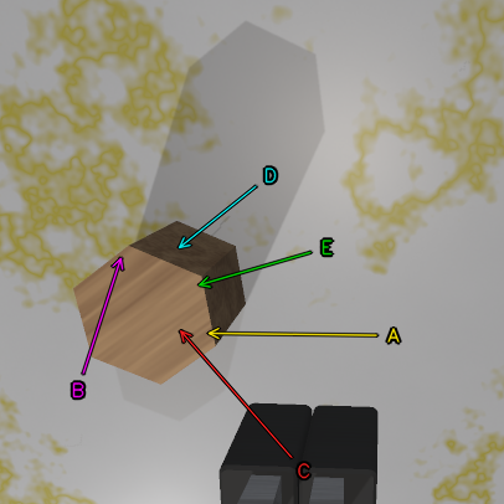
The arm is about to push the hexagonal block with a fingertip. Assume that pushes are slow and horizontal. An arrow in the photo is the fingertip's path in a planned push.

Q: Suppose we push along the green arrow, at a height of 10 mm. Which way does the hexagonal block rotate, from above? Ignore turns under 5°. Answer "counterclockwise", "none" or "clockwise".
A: none
